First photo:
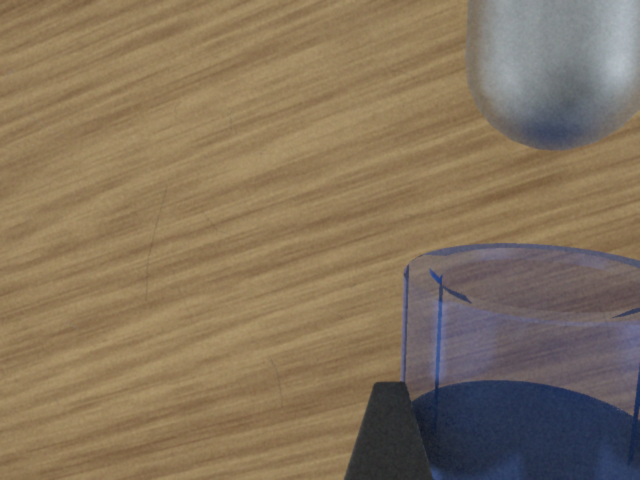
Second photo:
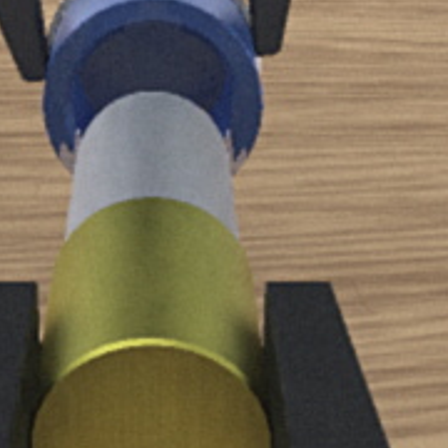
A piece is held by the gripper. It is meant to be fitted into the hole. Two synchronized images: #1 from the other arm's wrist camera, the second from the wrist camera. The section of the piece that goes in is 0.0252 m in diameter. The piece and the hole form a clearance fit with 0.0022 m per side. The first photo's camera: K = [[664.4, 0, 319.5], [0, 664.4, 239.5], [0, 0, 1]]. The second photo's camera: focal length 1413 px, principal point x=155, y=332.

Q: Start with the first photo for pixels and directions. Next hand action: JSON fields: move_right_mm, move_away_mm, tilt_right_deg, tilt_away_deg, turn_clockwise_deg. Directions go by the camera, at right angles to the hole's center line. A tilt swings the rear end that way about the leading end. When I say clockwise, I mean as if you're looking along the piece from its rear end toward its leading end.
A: {"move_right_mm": 0.0, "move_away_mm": 0.0, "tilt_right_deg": 0, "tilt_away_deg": 0, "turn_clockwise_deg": 0}
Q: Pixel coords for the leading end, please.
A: x=552, y=148
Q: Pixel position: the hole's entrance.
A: x=541, y=274
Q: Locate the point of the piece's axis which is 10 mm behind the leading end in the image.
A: x=557, y=75
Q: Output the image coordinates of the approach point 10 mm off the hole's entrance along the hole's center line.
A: x=547, y=208
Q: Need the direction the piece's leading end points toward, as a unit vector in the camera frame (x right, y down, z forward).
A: [0.00, 0.97, 0.23]
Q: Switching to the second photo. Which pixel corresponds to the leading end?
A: x=152, y=143
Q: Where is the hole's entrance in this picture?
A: x=152, y=108
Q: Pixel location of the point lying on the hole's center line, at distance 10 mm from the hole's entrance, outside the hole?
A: x=152, y=126
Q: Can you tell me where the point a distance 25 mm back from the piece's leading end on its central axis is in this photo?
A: x=152, y=199
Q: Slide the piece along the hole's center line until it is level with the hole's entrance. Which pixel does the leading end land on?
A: x=152, y=108
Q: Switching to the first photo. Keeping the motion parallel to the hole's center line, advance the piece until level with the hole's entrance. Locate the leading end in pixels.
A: x=541, y=274
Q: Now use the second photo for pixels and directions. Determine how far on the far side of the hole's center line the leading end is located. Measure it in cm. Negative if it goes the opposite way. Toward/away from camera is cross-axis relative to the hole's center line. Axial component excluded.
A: 0.00
